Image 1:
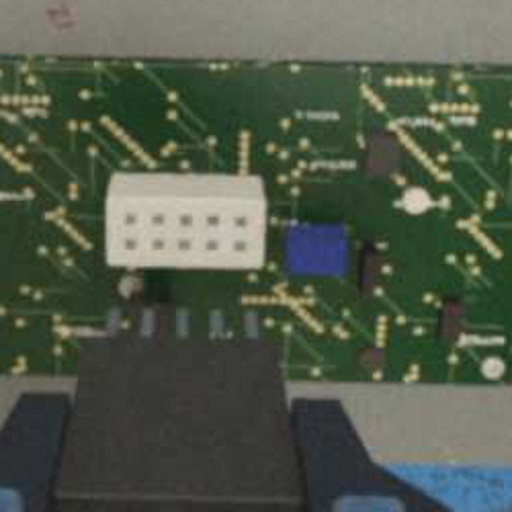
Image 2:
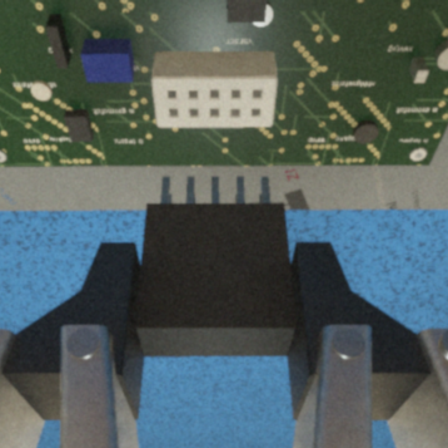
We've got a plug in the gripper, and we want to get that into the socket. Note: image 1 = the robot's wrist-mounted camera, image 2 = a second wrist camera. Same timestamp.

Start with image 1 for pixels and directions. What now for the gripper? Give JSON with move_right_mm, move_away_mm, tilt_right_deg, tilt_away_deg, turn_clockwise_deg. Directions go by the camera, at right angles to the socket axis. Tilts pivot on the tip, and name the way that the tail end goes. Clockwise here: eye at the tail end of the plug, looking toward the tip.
{"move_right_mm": 0.2, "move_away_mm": -0.2, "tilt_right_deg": 0, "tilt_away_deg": 0, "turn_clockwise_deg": 0}
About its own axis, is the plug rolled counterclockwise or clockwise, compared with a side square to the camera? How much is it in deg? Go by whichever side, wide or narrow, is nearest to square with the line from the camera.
0°
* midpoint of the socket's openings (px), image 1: (185, 234)
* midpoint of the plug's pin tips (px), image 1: (182, 328)
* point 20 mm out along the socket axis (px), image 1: (184, 296)
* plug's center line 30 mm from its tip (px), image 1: (178, 489)
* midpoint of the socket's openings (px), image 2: (214, 104)
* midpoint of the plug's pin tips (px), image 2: (215, 187)
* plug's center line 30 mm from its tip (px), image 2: (215, 309)
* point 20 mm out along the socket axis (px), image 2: (214, 161)
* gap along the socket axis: 28 mm
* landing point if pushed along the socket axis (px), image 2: (215, 103)
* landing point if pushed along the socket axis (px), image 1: (184, 234)
